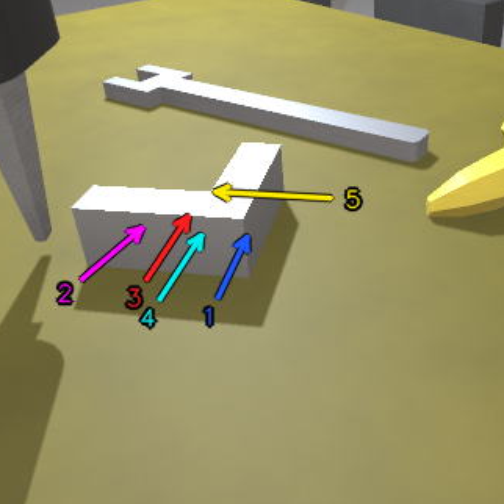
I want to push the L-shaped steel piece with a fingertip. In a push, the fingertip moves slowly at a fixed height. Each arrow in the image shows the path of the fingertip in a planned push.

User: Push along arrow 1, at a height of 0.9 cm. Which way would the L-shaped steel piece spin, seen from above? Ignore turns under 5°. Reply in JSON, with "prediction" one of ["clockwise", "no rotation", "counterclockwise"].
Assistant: {"prediction": "counterclockwise"}
